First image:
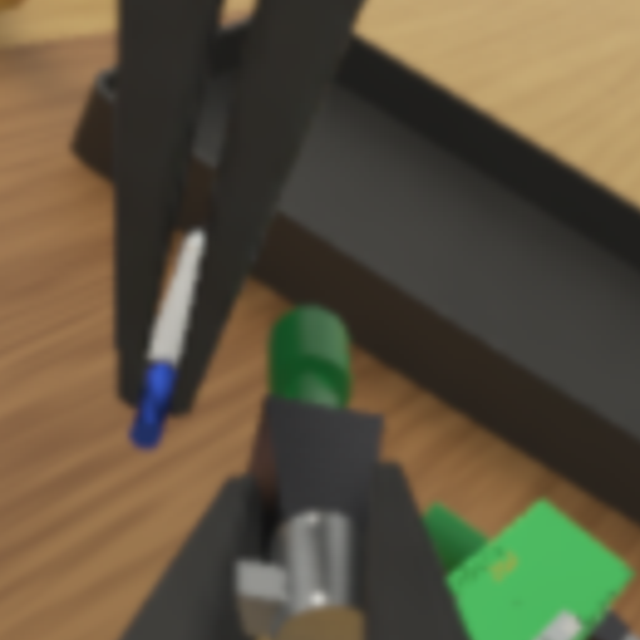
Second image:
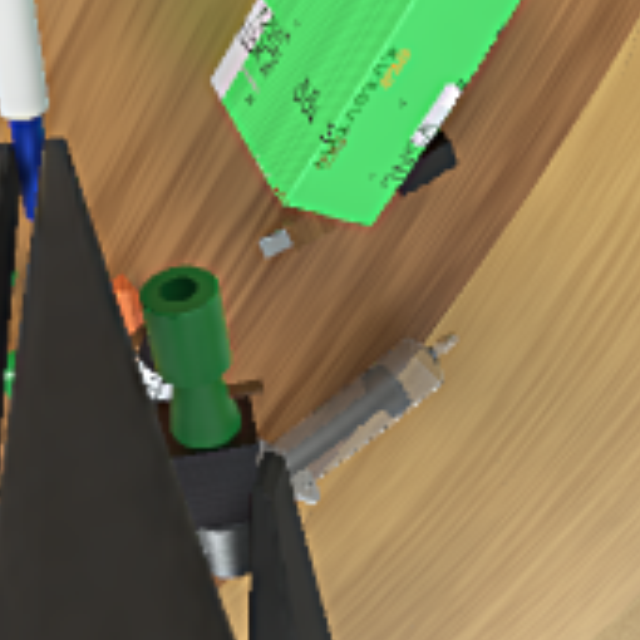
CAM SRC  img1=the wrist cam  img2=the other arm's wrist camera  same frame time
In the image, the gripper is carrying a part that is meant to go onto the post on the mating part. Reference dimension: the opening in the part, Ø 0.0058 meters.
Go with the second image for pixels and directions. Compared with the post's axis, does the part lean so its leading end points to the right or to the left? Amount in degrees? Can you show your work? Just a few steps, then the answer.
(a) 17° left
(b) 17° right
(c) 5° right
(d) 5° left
Leading end at (178, 289)
50 mm back along its center line: (221, 497)
If it were straight, that would be at (197, 503)
The difference has a component of 24.1 px to the right
At about 5.69 px/mm, that's 24.1 / 5.69 = 4.2 mm
Its rear end leans asin(4.2 / 50) = 5° that way, so its leading end points to the left
=> d

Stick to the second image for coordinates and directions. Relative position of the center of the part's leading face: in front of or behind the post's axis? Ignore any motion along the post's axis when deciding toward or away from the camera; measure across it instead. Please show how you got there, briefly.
The second image: leading end at (178, 289), post at (40, 212)
The first image: leading end at (306, 342), post at (145, 436)
Let g be the gap along the axis, d the offset away from the second image's camera, and s the offset to the right in the second image
s ≈ 19.9 mm
In the second image it looks 14.7 mm out along the axis: 0.84 g - 0.54 d + 0.04 s = 14.7
In the first image it looks -20.9 mm out along the axis: 0.53 g + 0.85 d - 0.03 s = -20.9
Solving: g = 0.9 mm, d = -24.4 mm
=> in front

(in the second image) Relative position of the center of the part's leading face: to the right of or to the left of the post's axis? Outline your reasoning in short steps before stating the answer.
Leading end at (178, 289), post at (40, 212)
Gap along the axis ≈ 1.0 mm
Pushed straight on, it lands at (178, 284)
Its miss has a component of 126.4 px to the right
Scale that way ≈ 6.37 px/mm
Offset = 126.4 / 6.37 = 19.8 mm
=> right
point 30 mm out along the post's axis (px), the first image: (112, 544)
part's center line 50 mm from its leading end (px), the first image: (319, 540)
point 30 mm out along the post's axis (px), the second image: (63, 346)
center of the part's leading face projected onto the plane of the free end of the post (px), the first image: (307, 339)
